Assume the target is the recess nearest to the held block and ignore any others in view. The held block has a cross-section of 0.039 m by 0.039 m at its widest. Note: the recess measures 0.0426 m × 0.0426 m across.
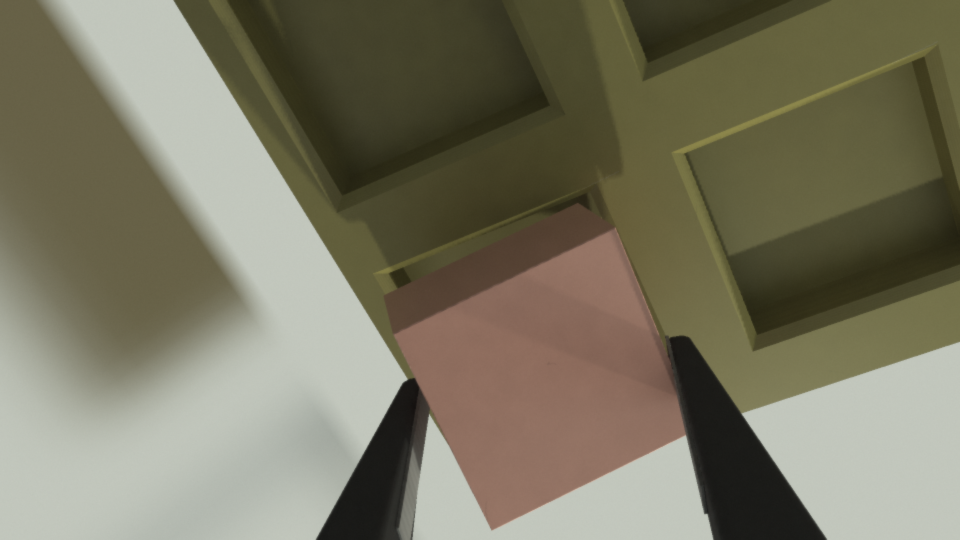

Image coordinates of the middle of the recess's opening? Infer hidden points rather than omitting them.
(531, 325)
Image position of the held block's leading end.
(522, 340)
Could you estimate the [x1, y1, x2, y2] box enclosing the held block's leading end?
[383, 202, 652, 471]
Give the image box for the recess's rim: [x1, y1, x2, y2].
[386, 196, 671, 436]
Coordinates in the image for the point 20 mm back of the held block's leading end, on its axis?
(547, 377)
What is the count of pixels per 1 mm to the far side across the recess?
4.3
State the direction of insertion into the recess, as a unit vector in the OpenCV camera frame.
[0.05, -0.49, 0.87]
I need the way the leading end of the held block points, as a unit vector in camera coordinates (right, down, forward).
[-0.16, -0.24, 0.96]
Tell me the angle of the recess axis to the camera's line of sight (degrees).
32 degrees
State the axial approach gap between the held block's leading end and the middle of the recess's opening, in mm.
10.8 mm
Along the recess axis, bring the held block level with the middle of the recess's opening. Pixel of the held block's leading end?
(523, 310)
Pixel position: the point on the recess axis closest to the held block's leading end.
(531, 356)
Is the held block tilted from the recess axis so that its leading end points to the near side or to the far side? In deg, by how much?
far side, 15 degrees
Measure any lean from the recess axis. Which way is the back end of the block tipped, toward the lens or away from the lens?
Toward the lens
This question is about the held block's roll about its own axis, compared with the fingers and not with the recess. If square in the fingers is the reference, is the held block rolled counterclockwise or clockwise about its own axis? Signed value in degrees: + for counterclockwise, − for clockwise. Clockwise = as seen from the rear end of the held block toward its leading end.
12
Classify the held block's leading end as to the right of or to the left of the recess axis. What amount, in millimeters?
left, 1.7 mm
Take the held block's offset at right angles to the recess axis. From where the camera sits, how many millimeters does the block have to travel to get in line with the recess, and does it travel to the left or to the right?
1.7 mm, to the right
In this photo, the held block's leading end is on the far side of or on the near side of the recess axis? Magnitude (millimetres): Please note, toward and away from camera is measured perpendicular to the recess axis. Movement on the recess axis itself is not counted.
near side, 3.6 mm
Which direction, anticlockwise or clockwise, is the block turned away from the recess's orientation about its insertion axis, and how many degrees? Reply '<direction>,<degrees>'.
clockwise,3
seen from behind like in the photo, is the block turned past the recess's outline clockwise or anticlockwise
clockwise
